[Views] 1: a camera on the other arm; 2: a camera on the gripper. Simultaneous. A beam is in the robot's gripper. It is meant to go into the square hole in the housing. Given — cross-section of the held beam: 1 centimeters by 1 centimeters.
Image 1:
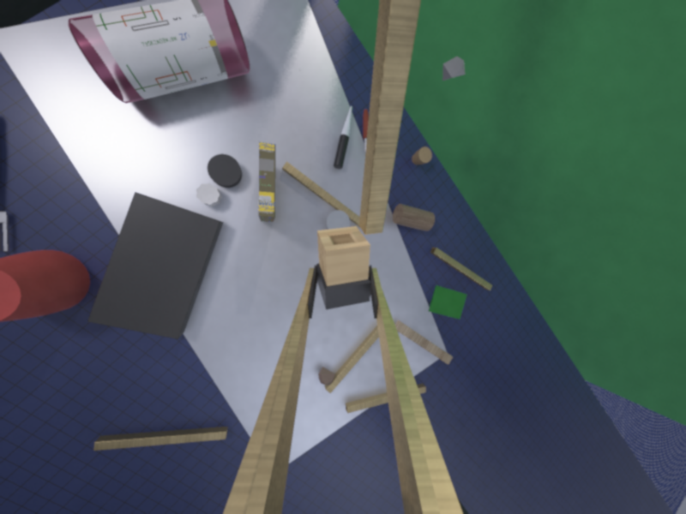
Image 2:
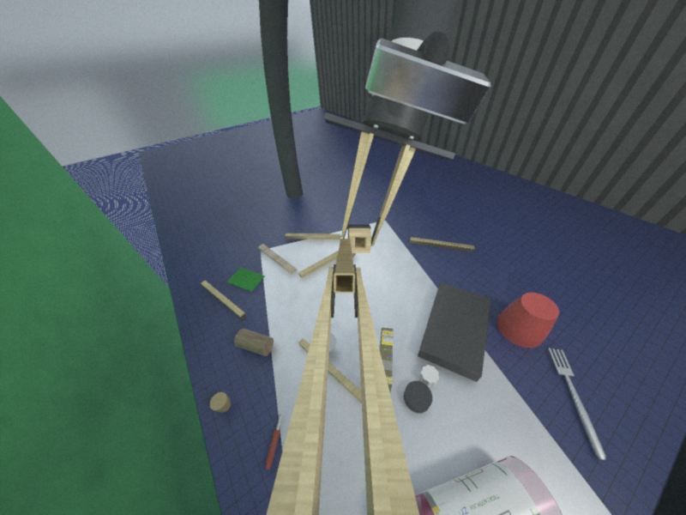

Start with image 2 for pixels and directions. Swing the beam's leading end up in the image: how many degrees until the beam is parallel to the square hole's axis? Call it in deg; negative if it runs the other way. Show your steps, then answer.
Leading end at (345, 243)
50 mm back along its center line: (345, 252)
If it were straight, that would be at (345, 259)
The difference has a component of 6.7 px up in the image
At about 1.16 px/mm, that's 6.7 / 1.16 = 5.8 mm
Its tail end leans asin(5.8 / 50) = 7° that way, so its leading end points down in the image
Answer: +7
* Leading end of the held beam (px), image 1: (370, 228)
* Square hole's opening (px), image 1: (342, 237)
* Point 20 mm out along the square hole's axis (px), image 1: (342, 199)
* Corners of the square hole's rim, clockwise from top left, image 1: (329, 234), (349, 231), (355, 240), (334, 243)
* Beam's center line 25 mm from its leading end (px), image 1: (376, 181)
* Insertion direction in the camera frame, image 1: [0.00, 0.85, 0.53]
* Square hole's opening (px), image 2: (360, 242)
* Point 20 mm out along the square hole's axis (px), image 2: (361, 248)
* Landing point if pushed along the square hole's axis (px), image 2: (345, 242)
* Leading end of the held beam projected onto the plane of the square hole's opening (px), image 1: (370, 234)
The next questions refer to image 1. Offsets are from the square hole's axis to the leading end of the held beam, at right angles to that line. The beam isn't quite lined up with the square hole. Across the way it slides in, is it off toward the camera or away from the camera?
away
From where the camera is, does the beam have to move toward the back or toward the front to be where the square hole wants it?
front
